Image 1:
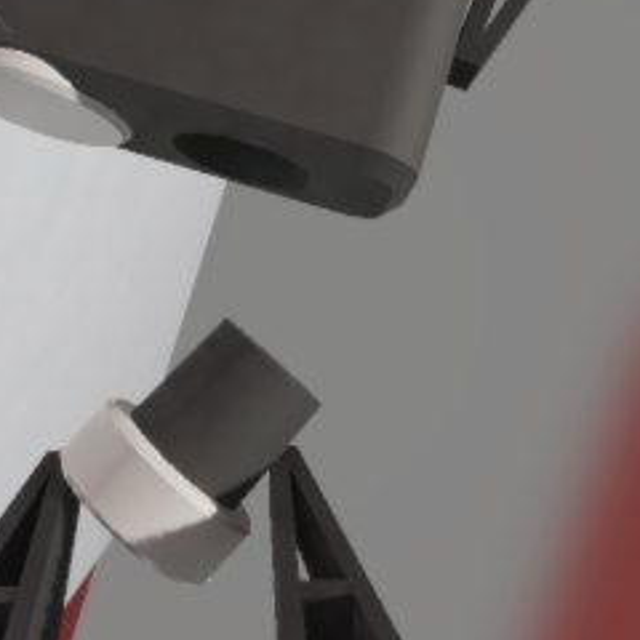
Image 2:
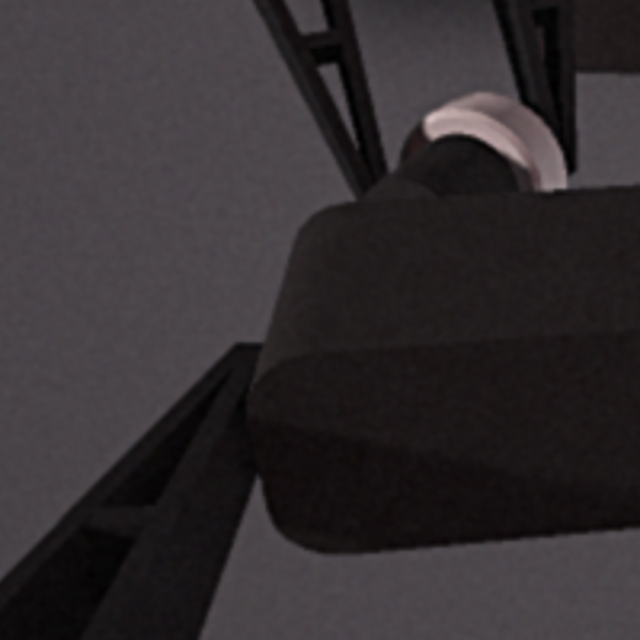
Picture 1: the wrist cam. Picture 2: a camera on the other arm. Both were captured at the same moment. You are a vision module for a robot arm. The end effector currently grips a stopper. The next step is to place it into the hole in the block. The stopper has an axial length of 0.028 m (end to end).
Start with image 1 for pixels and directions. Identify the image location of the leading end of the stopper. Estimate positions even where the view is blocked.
(273, 360)
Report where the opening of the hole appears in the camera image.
(242, 163)
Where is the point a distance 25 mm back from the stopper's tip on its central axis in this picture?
(146, 501)
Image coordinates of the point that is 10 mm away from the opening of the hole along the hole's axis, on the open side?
(220, 235)
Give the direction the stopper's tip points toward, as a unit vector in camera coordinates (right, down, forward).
[0.67, -0.74, 0.00]
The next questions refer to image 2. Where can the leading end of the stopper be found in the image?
(408, 233)
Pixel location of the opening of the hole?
(478, 276)
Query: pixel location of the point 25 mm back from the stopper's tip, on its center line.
(488, 172)
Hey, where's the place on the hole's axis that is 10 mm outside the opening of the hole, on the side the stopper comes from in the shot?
(480, 235)
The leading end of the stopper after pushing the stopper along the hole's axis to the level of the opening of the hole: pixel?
(395, 325)
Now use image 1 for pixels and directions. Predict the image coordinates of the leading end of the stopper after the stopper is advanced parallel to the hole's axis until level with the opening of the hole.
(321, 199)
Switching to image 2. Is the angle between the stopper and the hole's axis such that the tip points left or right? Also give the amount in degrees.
Left, 27 degrees
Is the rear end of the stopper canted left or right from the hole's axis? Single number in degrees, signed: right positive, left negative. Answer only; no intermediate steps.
+27
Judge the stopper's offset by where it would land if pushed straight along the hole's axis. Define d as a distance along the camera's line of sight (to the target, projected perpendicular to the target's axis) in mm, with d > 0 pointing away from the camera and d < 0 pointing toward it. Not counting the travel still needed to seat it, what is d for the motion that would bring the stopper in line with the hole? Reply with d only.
-8
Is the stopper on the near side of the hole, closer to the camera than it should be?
No
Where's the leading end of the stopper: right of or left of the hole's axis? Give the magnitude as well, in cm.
Left, 1.0 cm
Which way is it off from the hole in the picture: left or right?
Left
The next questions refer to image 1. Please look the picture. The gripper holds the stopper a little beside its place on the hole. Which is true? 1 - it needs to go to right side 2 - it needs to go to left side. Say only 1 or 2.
2
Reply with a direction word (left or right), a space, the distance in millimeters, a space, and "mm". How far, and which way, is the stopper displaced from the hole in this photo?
right 11 mm
